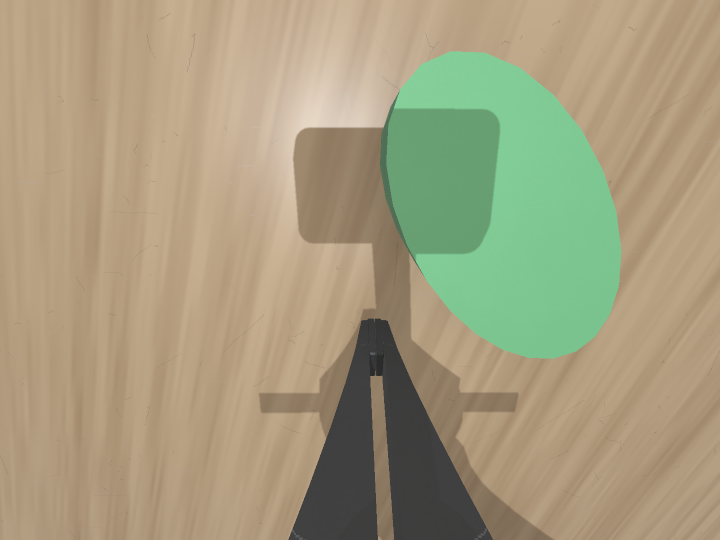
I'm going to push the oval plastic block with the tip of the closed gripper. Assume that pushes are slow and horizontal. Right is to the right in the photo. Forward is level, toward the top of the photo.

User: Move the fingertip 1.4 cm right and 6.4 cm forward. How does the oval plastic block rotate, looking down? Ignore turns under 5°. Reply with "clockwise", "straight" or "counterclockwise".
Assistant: clockwise
